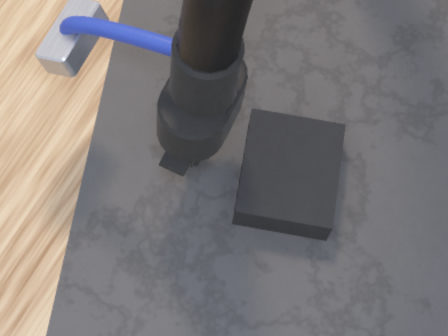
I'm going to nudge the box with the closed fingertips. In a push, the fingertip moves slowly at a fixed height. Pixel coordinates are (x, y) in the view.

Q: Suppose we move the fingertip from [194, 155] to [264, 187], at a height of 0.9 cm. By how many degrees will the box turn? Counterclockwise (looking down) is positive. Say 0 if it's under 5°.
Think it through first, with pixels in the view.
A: In the view, it goes mostly right.
The center of mass is at [288, 174].
The push's line passes below the center of mass.
Pushing right, below the center of mass, turns it counterclockwise.
Answer: 6
